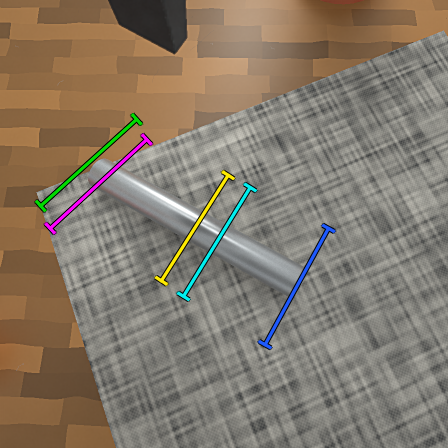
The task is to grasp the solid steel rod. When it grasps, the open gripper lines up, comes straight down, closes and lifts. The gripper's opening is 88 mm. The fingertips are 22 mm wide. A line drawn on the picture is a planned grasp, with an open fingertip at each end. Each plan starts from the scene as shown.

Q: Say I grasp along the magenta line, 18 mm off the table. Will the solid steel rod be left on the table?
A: Yes

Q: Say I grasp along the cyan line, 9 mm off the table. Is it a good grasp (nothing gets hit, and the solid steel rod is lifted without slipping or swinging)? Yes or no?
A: Yes

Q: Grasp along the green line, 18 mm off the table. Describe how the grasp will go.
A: It slips out of the fingers as they lift.
